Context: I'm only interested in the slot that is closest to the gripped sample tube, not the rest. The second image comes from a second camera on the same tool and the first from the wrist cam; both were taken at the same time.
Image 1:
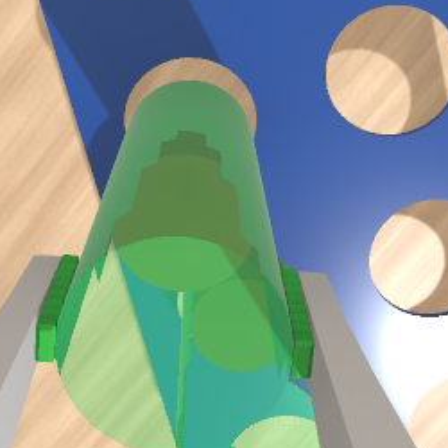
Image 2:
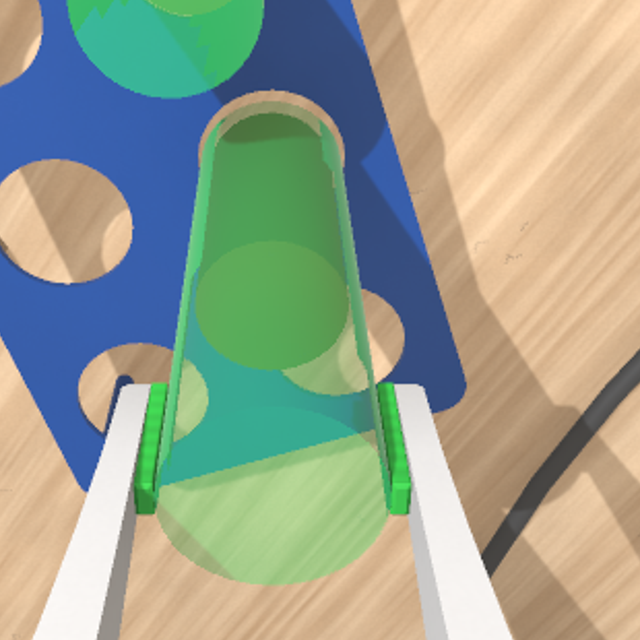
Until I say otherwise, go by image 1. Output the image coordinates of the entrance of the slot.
(190,122)

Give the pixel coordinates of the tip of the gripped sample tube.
(189,140)

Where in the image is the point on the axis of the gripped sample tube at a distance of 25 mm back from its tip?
(186,175)

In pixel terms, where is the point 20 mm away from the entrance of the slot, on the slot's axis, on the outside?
(188,150)

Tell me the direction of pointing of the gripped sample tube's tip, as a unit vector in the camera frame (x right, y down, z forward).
[0.01, -0.20, 0.98]

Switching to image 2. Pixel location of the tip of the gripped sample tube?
(271,164)

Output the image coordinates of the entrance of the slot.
(271,160)

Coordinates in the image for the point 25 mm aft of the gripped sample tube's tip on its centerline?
(271,225)

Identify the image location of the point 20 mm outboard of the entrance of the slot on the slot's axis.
(271,201)

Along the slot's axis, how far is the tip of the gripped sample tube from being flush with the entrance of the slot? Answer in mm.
7 mm

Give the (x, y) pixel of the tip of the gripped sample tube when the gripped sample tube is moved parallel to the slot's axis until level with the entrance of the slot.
(271,151)

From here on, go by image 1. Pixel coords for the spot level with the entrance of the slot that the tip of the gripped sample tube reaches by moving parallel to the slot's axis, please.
(190,131)

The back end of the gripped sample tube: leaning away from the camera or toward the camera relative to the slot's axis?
toward

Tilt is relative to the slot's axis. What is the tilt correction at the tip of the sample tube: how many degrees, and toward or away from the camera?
2.5° toward the camera

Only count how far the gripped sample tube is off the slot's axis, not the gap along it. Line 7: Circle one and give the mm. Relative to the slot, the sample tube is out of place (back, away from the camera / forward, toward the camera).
Back, away from the camera, 2 mm

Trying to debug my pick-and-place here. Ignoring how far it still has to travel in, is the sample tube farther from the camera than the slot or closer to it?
Farther

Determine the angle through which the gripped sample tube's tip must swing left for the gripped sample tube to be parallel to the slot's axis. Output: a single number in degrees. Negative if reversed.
0.2

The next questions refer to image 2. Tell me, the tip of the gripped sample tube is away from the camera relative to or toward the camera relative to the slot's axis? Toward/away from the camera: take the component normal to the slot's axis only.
toward
